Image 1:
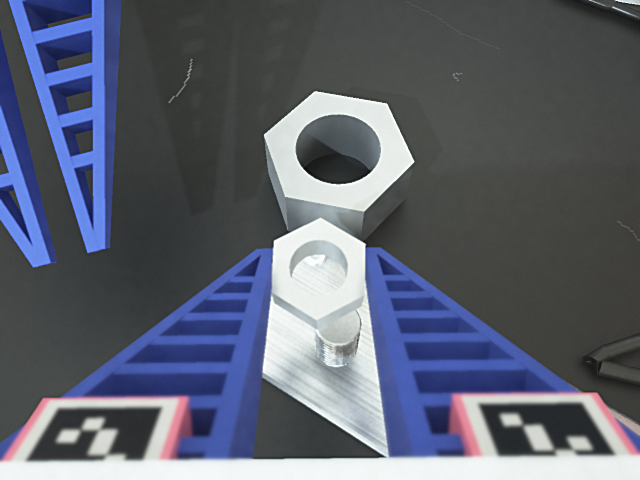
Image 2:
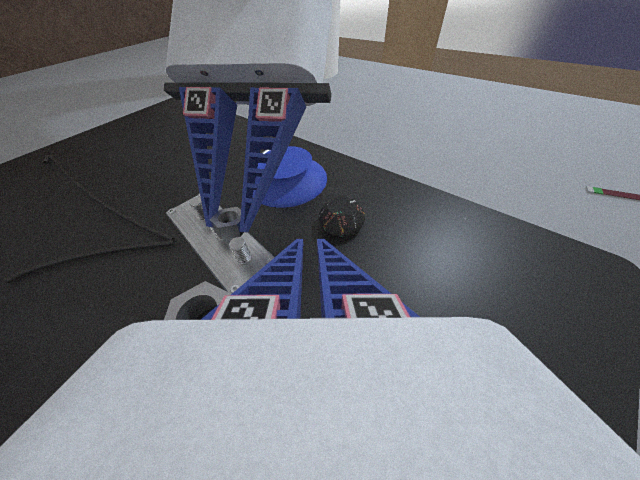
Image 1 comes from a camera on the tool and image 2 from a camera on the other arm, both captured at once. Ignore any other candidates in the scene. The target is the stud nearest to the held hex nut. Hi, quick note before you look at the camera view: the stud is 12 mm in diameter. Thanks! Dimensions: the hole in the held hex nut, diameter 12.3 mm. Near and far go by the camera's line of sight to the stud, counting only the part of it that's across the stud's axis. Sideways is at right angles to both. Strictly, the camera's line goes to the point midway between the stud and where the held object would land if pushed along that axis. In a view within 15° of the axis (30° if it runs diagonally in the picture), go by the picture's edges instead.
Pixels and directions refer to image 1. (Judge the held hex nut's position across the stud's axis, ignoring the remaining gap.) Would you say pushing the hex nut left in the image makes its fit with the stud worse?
Yes
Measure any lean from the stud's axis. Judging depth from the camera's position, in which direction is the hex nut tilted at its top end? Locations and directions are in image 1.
Toward the camera's position
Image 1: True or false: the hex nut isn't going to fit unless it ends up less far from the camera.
True
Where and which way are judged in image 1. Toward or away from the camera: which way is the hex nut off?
Away from the camera
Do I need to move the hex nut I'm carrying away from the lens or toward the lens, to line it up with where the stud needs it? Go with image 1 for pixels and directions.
I need to move it toward the lens.
